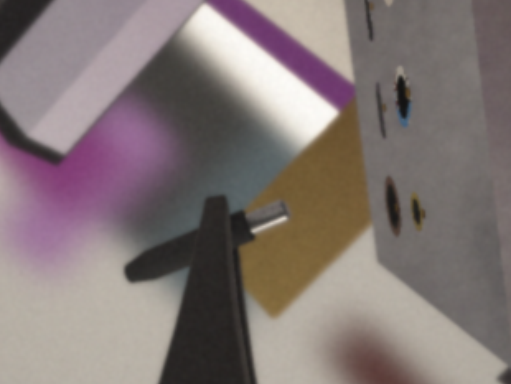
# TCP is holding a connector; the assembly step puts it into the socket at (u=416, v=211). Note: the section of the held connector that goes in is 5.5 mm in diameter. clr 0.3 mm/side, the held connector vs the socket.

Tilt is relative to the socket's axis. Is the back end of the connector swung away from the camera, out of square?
Yes

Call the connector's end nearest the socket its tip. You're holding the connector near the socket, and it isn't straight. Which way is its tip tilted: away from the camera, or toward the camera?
toward

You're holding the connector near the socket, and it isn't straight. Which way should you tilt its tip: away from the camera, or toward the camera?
away

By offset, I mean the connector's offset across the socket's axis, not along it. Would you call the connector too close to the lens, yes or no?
No

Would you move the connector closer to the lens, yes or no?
Yes

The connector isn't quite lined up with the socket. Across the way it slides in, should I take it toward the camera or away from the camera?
toward

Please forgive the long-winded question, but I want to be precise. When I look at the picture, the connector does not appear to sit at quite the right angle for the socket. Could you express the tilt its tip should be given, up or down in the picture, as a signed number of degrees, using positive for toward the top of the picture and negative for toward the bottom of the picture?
-14°

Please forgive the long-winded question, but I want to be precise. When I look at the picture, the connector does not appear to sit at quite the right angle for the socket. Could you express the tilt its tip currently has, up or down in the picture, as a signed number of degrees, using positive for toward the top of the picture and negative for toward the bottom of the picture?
+14°

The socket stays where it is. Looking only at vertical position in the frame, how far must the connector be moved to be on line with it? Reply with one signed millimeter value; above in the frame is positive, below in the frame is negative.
-4.7 mm
